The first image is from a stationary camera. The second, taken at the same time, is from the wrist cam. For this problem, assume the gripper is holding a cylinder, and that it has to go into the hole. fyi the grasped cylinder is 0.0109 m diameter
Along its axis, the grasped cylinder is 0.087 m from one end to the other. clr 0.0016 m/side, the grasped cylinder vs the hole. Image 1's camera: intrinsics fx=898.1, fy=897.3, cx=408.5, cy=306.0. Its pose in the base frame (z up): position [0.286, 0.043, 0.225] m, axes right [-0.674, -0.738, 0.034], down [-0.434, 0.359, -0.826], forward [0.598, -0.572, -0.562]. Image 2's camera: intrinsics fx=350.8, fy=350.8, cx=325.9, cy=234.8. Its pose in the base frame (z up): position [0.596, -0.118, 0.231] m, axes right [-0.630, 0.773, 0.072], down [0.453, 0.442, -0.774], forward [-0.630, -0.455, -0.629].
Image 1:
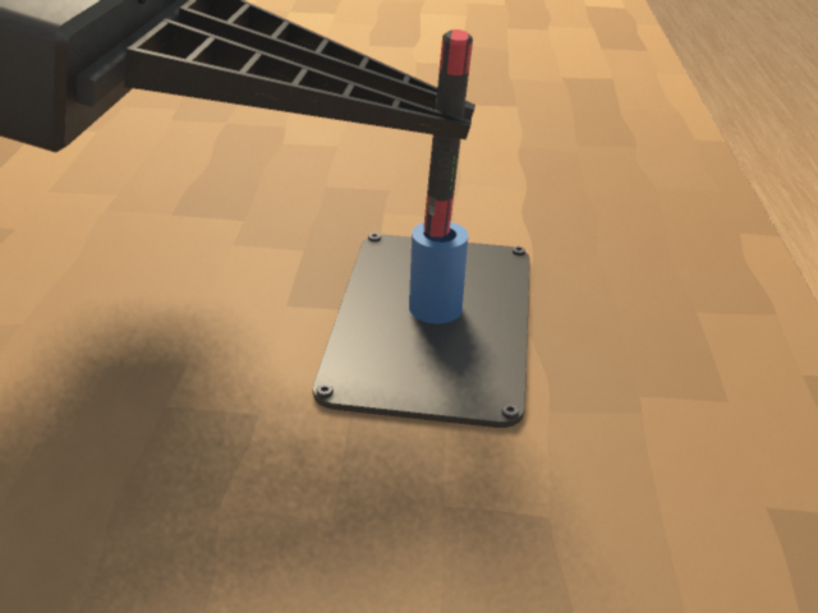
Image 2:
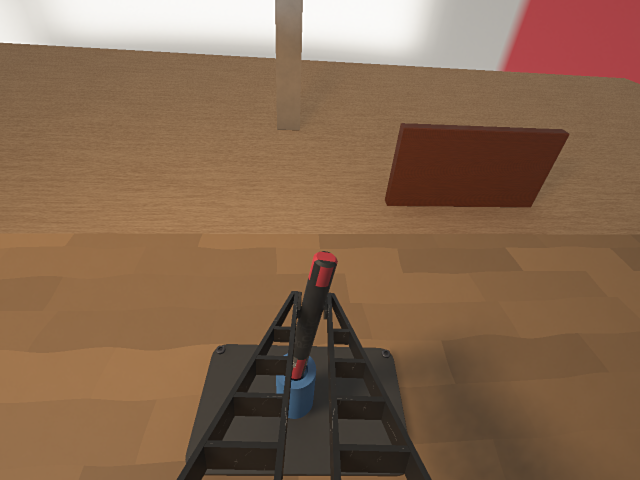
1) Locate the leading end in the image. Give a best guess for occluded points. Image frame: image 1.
(436, 231)

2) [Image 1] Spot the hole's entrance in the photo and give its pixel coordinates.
(440, 233)

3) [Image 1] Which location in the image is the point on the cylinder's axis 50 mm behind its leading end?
(447, 126)

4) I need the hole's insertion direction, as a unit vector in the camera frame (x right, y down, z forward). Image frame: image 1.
[-0.03, 0.83, 0.56]

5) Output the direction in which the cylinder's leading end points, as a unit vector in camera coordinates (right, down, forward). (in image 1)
[-0.07, 0.73, 0.67]

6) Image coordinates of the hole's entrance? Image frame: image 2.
(296, 369)

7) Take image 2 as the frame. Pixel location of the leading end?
(294, 371)

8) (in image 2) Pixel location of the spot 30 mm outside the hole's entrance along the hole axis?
(297, 339)

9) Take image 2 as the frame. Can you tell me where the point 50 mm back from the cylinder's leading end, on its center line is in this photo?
(310, 313)

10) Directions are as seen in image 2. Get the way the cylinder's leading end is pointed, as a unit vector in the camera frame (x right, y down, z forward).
[-0.21, 0.79, 0.57]

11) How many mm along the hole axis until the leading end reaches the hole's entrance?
0.8 mm

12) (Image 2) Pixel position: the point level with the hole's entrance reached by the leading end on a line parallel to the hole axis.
(294, 372)

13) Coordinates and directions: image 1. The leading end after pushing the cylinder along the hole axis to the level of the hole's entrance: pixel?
(436, 232)

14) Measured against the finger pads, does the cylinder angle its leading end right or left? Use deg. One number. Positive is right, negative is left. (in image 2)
-8

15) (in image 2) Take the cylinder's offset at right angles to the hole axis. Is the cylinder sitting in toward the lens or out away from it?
in

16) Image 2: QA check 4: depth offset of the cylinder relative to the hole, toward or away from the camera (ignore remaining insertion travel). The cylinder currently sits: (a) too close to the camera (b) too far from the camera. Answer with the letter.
a

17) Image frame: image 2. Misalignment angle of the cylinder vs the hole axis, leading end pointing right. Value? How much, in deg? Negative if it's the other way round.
-8

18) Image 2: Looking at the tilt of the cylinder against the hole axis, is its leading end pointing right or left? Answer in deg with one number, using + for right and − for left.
-8

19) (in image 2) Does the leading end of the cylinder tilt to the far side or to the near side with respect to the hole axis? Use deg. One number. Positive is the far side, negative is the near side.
-3

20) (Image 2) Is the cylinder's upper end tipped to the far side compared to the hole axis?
Yes

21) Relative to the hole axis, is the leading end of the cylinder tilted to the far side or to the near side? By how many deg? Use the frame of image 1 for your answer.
Far side, 8°

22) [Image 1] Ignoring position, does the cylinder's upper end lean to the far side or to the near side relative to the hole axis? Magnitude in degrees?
Near side, 8°
